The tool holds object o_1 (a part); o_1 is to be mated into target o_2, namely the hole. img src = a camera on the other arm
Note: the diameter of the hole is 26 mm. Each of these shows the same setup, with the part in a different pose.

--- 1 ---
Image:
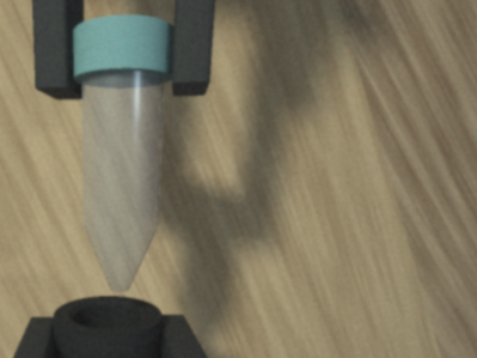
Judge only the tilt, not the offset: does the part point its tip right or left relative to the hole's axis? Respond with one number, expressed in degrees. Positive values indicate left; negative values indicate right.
1.1
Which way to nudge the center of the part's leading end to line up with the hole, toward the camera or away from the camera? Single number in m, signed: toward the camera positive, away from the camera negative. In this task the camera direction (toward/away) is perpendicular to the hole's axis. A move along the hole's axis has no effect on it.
-0.005
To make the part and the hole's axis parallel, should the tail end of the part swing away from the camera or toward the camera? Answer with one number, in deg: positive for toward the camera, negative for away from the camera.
-0.7

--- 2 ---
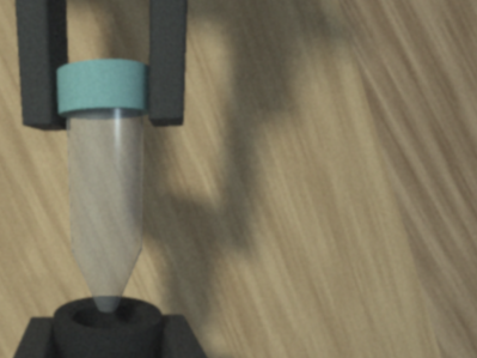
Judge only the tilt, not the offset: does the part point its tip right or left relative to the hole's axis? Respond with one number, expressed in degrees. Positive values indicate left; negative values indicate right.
0.0
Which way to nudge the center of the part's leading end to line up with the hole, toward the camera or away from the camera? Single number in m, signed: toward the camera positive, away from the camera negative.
0.000
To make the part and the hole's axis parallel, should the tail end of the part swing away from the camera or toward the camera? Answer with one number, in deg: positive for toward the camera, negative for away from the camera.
0.0

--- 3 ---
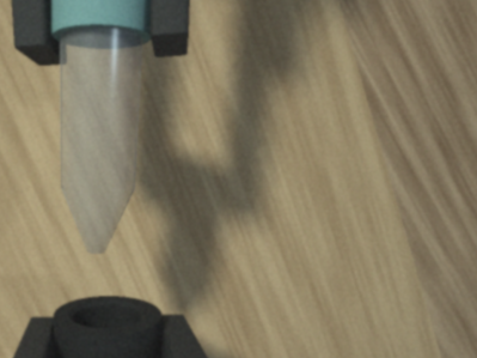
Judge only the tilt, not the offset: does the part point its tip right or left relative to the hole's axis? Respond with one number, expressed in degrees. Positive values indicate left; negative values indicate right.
2.6
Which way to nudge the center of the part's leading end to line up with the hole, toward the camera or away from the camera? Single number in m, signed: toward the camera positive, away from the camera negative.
0.000
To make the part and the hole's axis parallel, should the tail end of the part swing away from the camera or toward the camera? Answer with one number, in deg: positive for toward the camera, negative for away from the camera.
-3.8

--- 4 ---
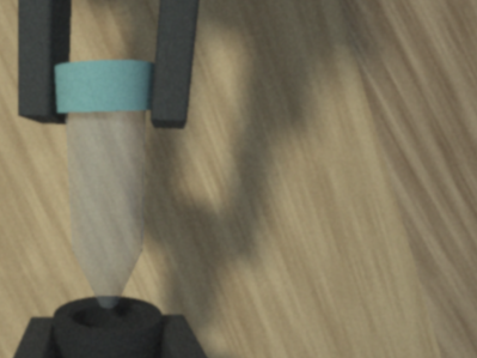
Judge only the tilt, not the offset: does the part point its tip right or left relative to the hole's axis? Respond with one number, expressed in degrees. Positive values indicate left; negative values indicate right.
-0.1
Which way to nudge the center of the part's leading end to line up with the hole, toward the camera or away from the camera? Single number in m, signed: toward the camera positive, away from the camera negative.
0.003
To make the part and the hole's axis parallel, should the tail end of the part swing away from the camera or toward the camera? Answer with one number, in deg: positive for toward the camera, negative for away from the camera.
-7.5
